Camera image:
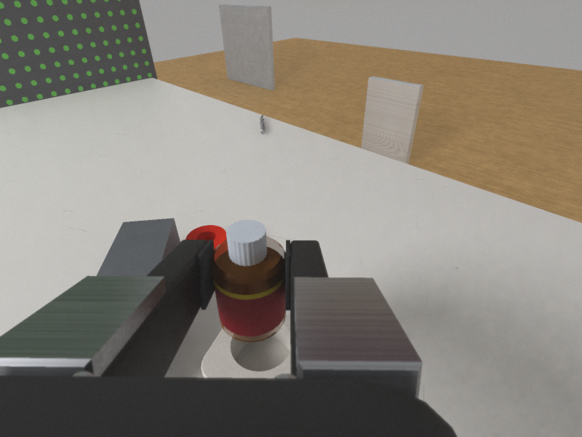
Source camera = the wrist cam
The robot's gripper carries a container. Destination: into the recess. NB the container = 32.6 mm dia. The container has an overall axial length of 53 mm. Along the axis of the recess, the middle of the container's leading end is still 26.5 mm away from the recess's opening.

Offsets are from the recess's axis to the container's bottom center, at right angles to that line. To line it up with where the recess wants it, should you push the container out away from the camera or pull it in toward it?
Push out

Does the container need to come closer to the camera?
No.

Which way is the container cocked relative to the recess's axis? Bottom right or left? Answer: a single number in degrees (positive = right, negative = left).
-1.7

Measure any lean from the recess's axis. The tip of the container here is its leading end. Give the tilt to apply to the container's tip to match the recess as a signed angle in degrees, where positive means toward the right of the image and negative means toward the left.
+1.7°

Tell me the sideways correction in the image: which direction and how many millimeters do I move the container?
Right, 2.5 mm
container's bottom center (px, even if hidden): x=253, y=316
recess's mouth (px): x=261, y=342
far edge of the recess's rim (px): x=258, y=317
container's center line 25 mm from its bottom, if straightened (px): x=248, y=280
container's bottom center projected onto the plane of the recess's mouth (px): x=257, y=348
